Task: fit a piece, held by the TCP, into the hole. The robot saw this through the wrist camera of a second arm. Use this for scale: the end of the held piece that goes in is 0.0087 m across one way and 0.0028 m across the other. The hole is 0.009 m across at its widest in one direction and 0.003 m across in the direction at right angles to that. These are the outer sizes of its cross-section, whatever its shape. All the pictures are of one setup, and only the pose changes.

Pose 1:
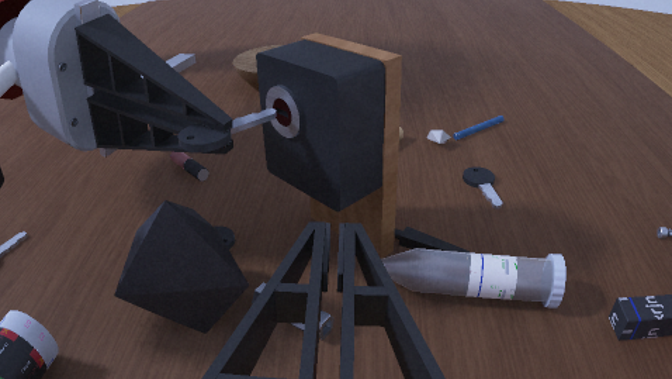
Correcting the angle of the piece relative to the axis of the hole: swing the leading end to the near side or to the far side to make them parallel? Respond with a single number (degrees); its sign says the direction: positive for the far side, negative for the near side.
0
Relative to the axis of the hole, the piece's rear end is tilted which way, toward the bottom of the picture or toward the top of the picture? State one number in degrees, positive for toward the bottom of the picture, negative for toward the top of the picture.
-2
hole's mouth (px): [282, 112]
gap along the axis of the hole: 4 mm

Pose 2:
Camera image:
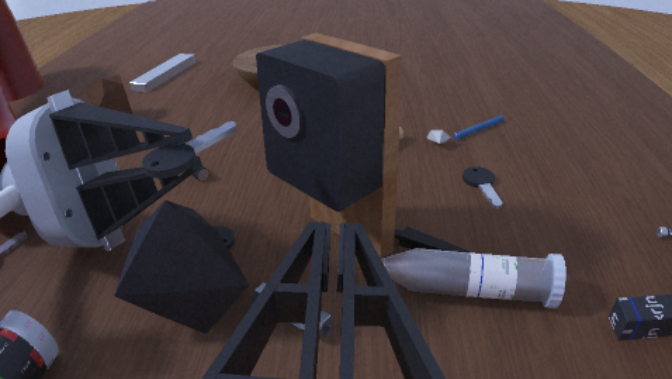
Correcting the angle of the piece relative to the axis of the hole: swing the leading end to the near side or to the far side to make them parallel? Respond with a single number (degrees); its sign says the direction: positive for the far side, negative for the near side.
-6
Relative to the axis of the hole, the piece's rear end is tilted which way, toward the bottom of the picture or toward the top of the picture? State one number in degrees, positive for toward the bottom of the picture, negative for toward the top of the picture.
6
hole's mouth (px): [282, 112]
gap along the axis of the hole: 24 mm

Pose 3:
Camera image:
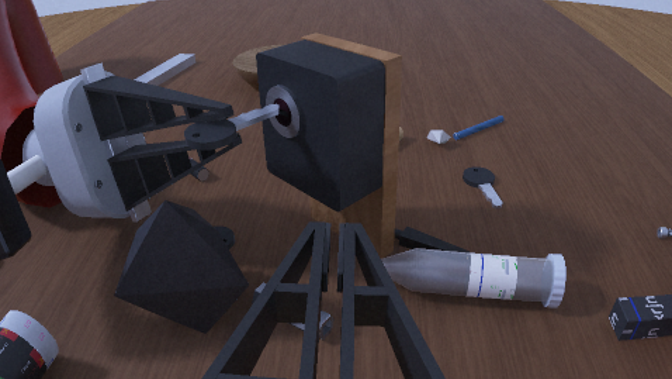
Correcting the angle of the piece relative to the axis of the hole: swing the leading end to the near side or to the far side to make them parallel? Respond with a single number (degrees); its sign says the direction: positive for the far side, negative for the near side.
0
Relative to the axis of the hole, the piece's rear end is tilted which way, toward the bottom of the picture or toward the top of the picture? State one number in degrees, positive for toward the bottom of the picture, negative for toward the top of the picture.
0
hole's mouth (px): [282, 112]
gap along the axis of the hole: 1 mm

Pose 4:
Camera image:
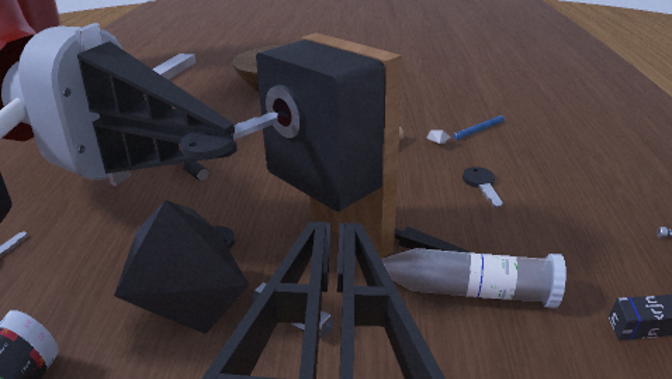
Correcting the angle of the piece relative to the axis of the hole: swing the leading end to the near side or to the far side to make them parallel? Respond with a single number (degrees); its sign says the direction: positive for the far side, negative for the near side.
0
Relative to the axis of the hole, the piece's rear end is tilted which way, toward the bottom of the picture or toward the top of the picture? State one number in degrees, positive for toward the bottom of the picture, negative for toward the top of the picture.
0
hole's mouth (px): [282, 112]
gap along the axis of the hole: 5 mm

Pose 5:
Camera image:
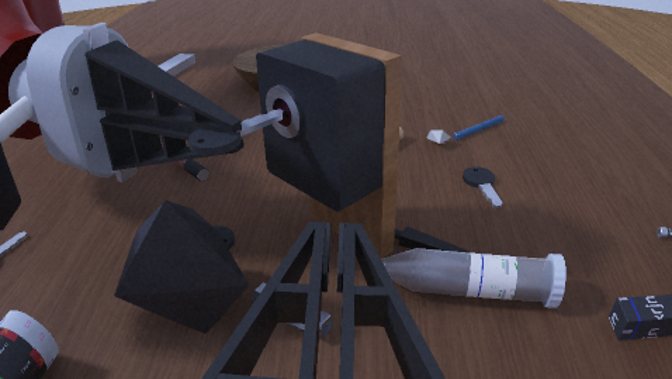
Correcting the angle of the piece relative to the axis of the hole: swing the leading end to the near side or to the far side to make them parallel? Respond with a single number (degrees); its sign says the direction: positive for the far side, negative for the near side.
0
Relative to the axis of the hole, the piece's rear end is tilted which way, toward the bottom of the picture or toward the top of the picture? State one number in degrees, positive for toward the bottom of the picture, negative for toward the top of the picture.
0
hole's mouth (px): [282, 112]
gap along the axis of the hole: 0 mm

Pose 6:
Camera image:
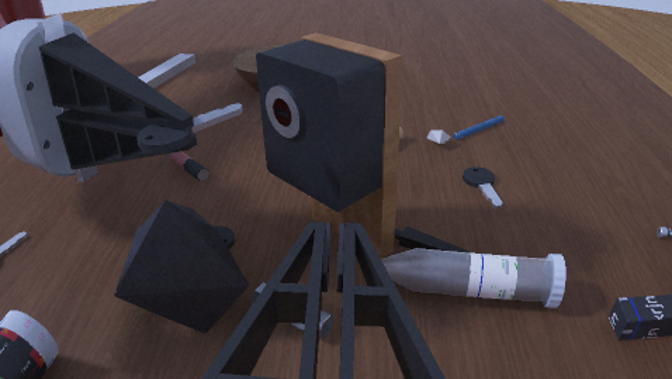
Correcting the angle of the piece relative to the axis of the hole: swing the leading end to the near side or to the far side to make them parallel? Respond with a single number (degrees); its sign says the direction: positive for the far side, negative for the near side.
0
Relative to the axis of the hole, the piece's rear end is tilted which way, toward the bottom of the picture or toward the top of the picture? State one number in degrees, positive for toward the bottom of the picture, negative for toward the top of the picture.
0
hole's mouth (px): [282, 112]
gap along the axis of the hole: 24 mm
